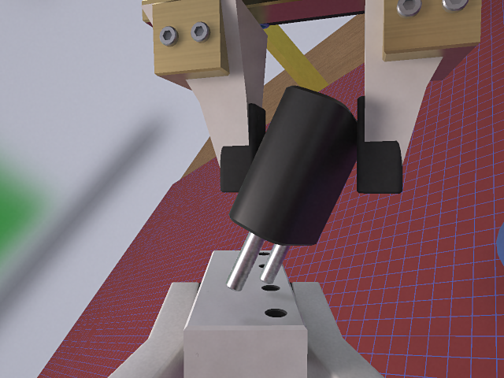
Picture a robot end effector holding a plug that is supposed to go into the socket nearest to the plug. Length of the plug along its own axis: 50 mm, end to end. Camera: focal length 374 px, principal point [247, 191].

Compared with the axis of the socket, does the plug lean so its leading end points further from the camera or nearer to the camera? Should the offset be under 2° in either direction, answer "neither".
neither
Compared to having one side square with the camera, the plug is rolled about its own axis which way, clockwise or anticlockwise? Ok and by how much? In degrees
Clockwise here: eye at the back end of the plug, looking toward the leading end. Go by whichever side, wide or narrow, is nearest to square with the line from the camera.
clockwise, 22°
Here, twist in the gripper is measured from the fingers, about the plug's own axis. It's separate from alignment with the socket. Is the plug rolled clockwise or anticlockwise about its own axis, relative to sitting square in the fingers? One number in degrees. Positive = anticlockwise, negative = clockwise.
-12
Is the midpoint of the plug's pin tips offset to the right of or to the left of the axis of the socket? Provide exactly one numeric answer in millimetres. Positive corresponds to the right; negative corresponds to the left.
-6.1
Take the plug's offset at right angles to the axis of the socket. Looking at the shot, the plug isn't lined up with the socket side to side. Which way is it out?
Left
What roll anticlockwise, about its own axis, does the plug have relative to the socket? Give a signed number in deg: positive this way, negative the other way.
-31
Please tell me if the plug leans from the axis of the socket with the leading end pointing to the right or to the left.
left
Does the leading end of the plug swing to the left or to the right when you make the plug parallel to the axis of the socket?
right
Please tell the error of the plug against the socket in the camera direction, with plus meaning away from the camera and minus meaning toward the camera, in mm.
-2.4 mm
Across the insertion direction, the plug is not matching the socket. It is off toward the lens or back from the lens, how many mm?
Toward the lens, 2.4 mm.
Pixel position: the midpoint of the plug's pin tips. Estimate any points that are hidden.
[250, 284]
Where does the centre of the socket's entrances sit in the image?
[273, 299]
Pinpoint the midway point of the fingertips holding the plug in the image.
[307, 191]
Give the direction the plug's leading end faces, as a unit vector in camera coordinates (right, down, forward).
[-0.41, 0.91, 0.09]
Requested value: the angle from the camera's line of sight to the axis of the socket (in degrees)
70°
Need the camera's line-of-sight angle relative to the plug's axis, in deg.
73°
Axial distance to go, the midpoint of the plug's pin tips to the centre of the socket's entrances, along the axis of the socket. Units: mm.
4.9 mm
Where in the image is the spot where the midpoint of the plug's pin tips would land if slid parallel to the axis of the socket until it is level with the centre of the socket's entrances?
[250, 302]
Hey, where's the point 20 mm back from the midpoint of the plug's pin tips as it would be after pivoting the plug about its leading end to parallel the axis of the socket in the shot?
[250, 210]
